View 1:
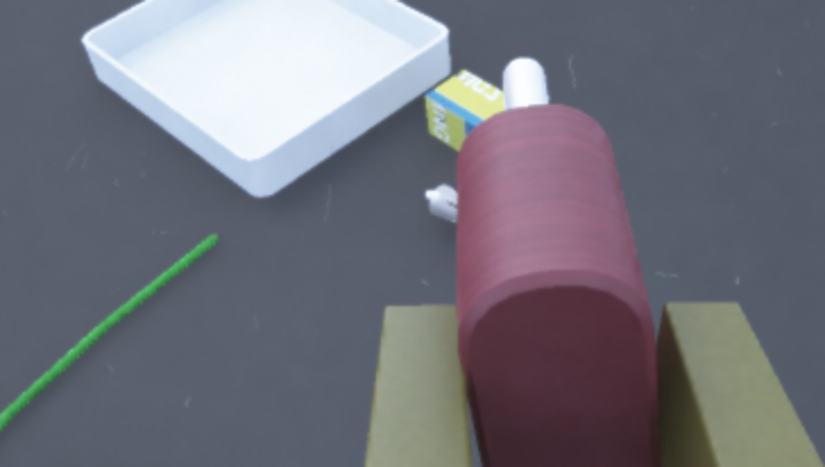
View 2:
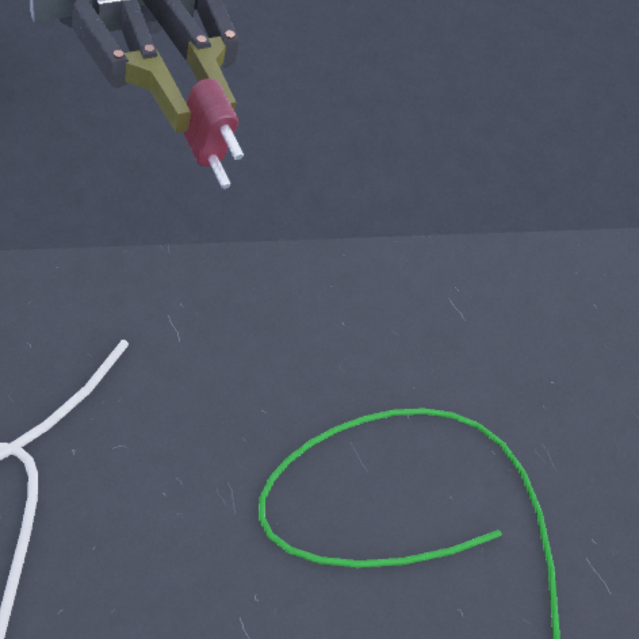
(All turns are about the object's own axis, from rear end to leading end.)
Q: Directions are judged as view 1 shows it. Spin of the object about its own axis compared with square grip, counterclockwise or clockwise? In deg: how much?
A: 10° counterclockwise
